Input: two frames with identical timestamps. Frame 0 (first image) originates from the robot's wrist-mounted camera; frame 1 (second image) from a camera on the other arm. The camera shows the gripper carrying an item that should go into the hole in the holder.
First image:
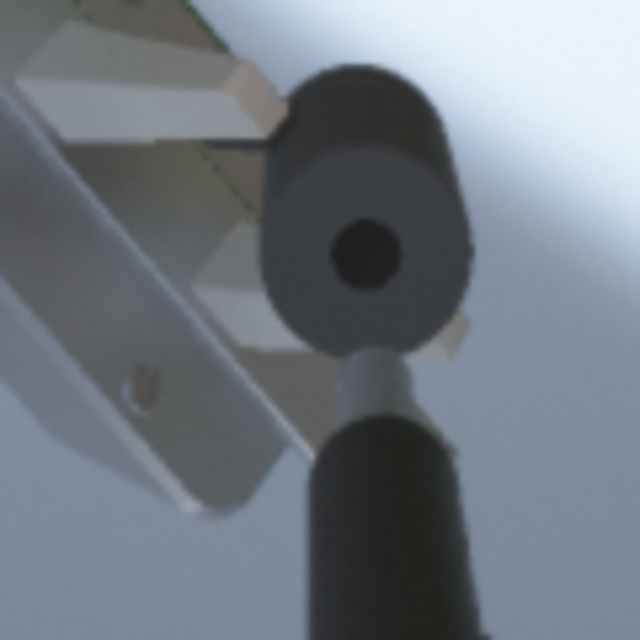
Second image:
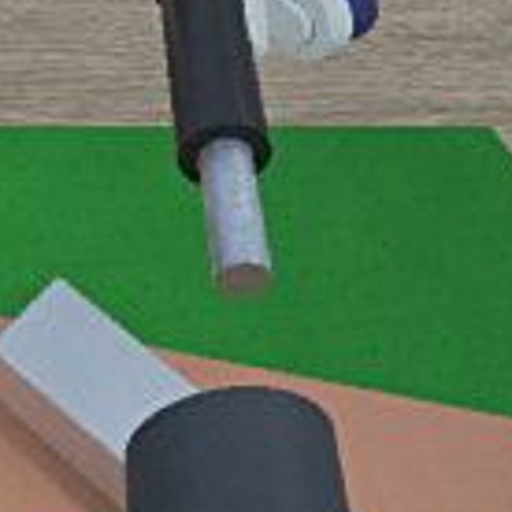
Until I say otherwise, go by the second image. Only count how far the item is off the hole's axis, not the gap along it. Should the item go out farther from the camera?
Yes
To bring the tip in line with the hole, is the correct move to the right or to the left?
left
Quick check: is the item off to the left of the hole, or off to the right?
It's off to the right.
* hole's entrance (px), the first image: (366, 254)
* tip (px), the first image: (374, 382)
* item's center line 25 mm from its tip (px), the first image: (390, 585)
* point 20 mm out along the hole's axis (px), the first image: (377, 372)
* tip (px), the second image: (243, 279)
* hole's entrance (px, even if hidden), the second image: (229, 442)
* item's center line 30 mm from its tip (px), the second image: (209, 55)
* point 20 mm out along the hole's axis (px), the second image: (207, 243)
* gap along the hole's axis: 14.2 mm
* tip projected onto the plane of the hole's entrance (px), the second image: (263, 425)
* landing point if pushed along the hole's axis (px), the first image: (367, 298)
